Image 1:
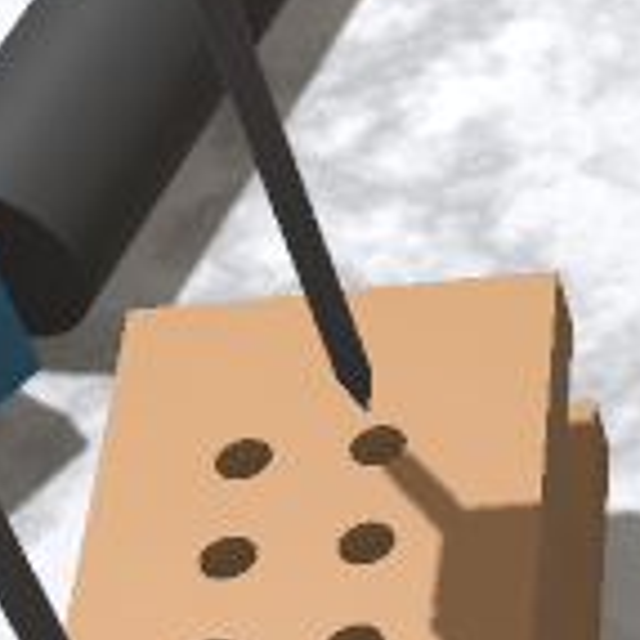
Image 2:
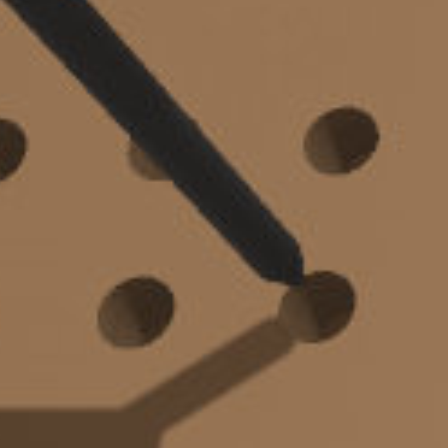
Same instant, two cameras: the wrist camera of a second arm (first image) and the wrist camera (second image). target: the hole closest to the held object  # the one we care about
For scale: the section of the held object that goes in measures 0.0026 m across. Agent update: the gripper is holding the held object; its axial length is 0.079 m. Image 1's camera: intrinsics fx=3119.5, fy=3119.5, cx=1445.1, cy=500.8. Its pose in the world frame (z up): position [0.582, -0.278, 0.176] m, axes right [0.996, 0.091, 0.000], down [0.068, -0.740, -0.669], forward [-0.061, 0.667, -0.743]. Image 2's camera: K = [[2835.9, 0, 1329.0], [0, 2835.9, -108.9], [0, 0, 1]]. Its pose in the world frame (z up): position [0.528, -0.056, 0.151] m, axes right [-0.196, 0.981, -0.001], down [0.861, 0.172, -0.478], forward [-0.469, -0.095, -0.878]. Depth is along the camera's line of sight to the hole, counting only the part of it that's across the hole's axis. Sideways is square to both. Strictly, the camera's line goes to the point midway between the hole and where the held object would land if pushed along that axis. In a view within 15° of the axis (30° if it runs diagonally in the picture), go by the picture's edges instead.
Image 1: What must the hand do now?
It's lined up and straight, so guide it straight in.
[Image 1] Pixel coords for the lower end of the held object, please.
(367,409)
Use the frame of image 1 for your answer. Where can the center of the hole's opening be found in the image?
(378,445)
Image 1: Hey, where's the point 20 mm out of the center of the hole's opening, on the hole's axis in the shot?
(307,257)
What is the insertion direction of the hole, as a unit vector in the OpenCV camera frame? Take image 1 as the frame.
[0.00, 0.67, 0.74]
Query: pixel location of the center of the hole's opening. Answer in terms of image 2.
(317,306)
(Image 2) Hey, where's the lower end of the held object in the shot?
(300,284)
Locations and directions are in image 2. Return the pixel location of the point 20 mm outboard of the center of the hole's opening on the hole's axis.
(191,166)
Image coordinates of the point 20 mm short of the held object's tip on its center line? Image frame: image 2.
(170,138)
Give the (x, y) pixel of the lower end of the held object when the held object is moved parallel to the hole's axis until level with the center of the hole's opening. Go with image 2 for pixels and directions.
(322,308)
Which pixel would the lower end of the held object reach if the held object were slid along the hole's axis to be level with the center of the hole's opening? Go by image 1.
(379,443)
